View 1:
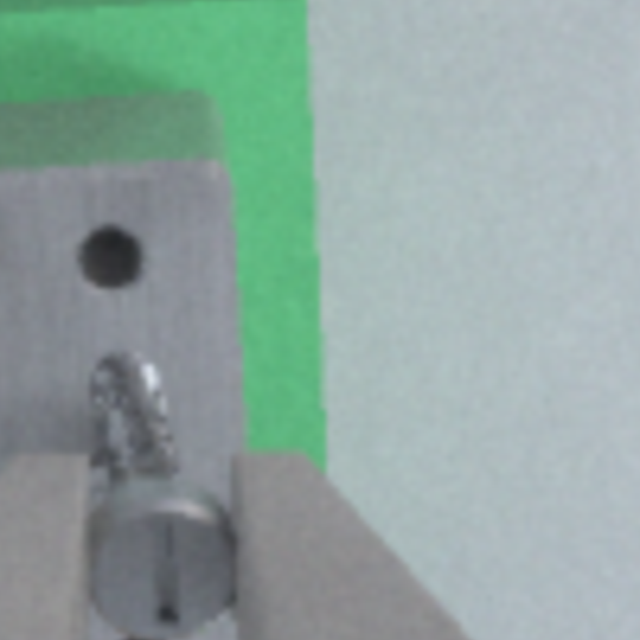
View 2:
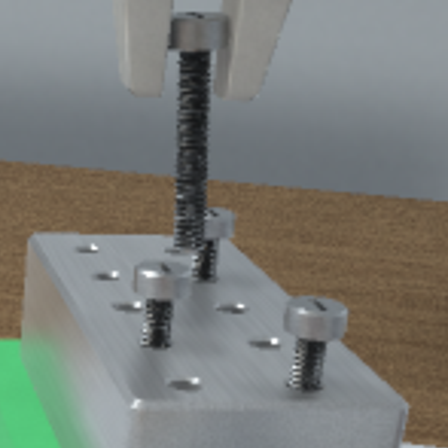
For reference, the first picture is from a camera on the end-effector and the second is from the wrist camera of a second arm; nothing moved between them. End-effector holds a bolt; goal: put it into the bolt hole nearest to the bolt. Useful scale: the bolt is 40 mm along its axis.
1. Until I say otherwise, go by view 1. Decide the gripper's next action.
Tilt the bolt's rear end 5.1 deg left, pivoting on its tip. Shift the bolt 2 mm left and 3 mm closer to the camera. Then push it straight in.
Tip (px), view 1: (122, 379)
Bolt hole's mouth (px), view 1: (110, 260)
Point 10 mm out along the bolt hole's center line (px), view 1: (108, 291)
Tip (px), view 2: (189, 247)
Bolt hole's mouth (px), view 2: (185, 383)
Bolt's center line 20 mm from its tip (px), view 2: (192, 136)
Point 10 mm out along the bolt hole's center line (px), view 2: (191, 332)
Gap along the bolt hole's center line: 25 mm
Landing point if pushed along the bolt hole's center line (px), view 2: (173, 376)
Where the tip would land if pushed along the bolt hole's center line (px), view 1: (125, 293)

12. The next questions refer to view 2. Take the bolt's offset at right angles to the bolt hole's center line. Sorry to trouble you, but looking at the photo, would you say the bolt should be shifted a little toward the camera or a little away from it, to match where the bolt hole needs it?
toward

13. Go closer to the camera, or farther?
Closer.
